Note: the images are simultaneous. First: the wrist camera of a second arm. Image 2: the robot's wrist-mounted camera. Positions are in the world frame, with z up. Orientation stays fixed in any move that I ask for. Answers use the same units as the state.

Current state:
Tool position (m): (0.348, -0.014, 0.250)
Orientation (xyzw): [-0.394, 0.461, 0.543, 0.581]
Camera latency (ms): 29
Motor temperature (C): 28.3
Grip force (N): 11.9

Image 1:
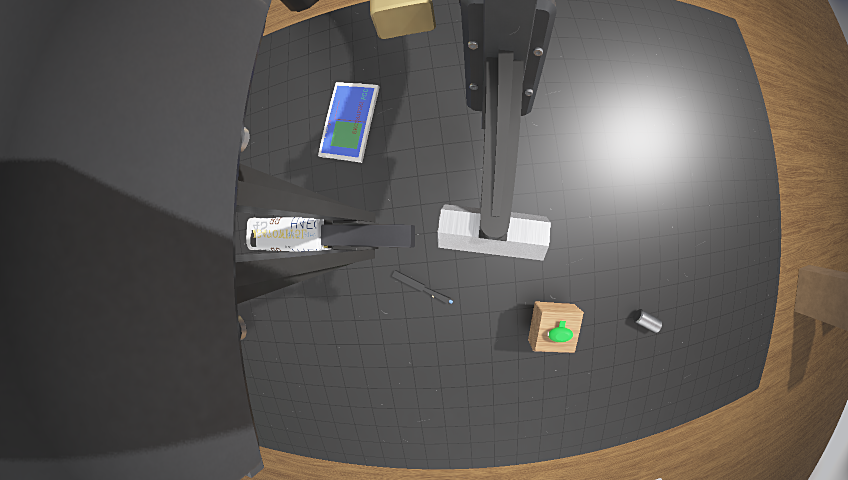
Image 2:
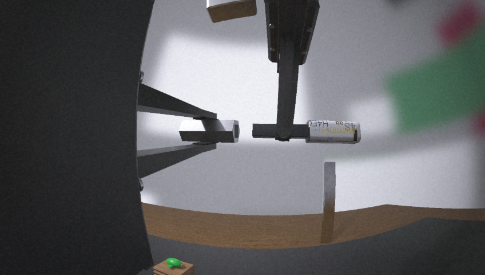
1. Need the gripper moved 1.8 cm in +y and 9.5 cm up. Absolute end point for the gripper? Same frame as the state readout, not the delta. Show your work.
Now at (0.348, -0.014, 0.250)
Move by (0.000, 0.018, 0.095)
x: 0.348 + 0.000 = 0.348
y: -0.014 + 0.018 = 0.004
z: 0.250 + 0.095 = 0.345
=> (0.348, 0.004, 0.345)
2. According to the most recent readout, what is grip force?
11.9 N
